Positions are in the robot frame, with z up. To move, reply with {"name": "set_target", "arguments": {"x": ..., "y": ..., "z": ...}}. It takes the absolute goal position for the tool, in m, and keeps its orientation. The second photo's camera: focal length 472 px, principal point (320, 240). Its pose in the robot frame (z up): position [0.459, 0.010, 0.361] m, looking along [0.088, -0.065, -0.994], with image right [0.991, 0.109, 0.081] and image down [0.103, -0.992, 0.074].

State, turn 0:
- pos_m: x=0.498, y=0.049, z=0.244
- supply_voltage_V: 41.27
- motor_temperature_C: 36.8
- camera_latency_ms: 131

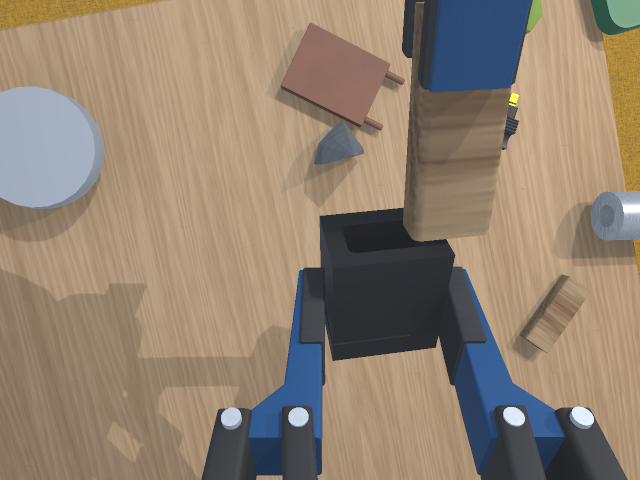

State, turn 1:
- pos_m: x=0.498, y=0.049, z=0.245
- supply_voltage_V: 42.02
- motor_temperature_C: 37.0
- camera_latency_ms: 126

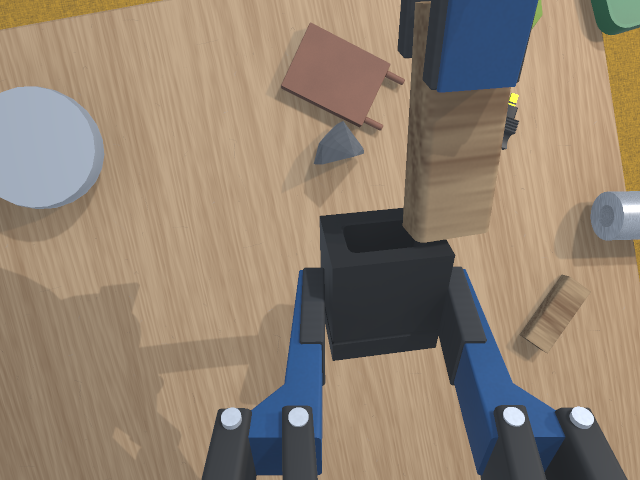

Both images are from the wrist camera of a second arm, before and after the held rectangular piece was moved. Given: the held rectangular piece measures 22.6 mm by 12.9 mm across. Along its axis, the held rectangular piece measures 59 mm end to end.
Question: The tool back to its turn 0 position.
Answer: {"name": "set_target", "arguments": {"x": 0.498, "y": 0.049, "z": 0.244}}
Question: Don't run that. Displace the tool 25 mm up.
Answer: {"name": "set_target", "arguments": {"x": 0.498, "y": 0.049, "z": 0.270}}
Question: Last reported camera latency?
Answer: 126 ms
